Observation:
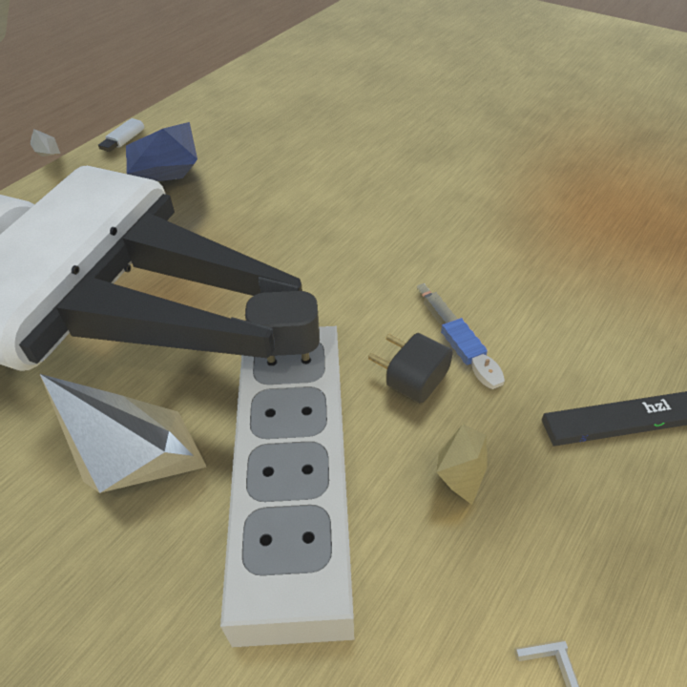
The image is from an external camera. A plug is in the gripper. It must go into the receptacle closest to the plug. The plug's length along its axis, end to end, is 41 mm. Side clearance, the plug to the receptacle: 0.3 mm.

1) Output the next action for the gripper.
It's lined up and straight, so slide it straight in.

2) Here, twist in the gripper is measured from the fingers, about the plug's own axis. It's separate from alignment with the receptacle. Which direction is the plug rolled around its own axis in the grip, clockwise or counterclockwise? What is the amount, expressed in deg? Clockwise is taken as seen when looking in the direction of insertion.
Counterclockwise, 24°

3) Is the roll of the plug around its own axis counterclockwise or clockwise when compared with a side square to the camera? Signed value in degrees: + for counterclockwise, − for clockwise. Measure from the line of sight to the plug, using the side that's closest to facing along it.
-7
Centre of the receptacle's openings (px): (289, 361)
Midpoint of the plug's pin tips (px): (288, 359)
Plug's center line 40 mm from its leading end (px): (281, 308)
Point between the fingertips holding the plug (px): (287, 318)
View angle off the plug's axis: 40°
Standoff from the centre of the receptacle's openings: 1.8 mm
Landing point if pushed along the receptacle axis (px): (288, 361)
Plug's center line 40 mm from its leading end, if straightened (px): (281, 308)
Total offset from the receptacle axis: 0.1 mm
